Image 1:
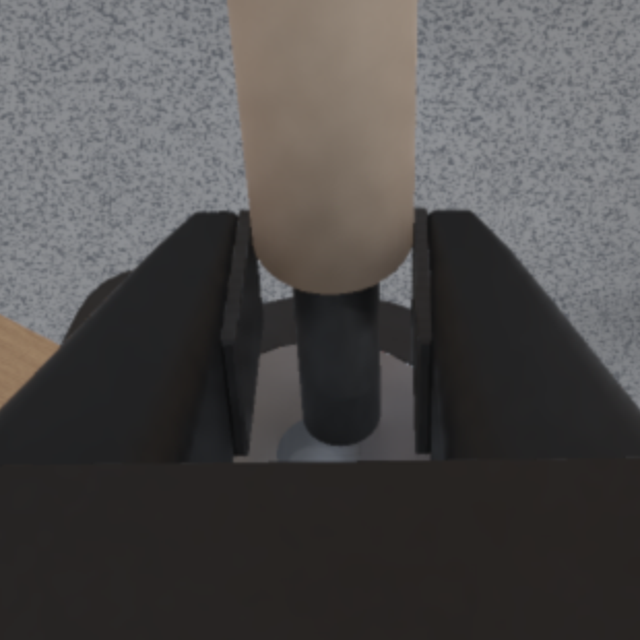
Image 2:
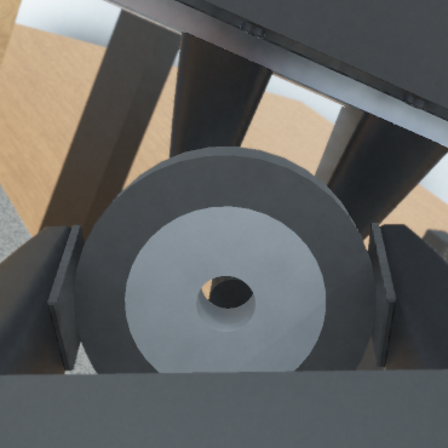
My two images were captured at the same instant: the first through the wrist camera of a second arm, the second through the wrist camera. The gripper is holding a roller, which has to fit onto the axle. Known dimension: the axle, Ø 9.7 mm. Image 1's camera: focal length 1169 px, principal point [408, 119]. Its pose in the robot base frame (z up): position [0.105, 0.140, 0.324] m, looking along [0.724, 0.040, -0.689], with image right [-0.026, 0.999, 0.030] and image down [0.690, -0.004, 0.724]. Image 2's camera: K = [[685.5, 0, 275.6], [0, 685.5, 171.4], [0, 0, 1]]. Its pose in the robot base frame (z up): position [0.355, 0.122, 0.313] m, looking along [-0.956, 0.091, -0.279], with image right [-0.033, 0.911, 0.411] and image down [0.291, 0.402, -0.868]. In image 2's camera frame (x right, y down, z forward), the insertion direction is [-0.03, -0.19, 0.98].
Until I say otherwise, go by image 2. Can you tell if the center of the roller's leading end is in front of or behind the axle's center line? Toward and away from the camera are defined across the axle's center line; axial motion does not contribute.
in front
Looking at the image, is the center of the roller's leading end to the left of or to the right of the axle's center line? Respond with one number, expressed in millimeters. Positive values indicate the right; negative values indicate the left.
-1.3
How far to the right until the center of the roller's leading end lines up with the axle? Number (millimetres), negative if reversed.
1.3
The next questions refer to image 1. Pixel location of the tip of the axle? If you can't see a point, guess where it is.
[341, 413]
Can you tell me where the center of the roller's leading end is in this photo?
[319, 451]
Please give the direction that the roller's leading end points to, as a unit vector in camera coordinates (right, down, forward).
[0.01, -0.77, -0.64]
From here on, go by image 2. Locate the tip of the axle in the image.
[233, 303]
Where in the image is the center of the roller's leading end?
[228, 282]
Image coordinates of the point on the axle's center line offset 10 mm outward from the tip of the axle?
[231, 324]
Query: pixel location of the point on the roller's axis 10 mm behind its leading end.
[226, 302]
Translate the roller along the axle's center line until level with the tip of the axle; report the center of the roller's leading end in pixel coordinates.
[228, 279]
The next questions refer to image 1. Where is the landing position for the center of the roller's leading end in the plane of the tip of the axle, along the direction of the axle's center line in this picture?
[318, 441]
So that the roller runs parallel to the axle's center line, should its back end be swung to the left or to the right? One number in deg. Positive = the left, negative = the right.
0.0
